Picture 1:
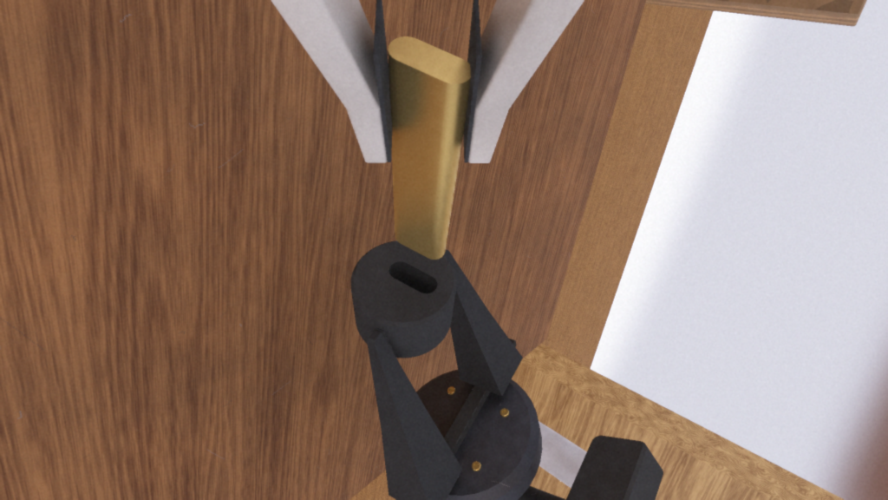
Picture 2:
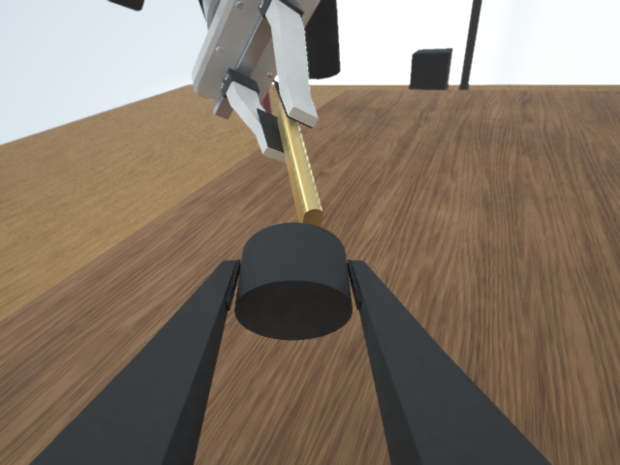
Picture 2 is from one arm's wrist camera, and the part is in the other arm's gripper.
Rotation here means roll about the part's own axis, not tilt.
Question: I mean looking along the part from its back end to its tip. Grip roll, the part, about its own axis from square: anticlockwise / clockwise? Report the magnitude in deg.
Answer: clockwise, 30 deg

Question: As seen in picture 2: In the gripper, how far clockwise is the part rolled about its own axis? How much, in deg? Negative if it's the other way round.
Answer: -30

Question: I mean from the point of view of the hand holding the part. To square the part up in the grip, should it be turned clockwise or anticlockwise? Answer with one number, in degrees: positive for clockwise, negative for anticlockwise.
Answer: -30

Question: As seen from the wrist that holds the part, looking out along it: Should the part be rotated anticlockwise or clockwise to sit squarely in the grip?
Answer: anticlockwise
